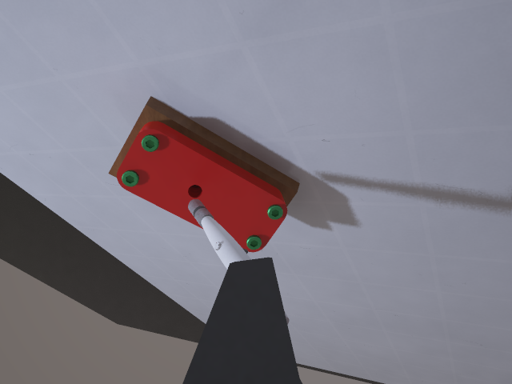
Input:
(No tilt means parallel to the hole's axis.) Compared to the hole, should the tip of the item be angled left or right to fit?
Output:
Right.
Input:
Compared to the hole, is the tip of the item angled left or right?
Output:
Left.
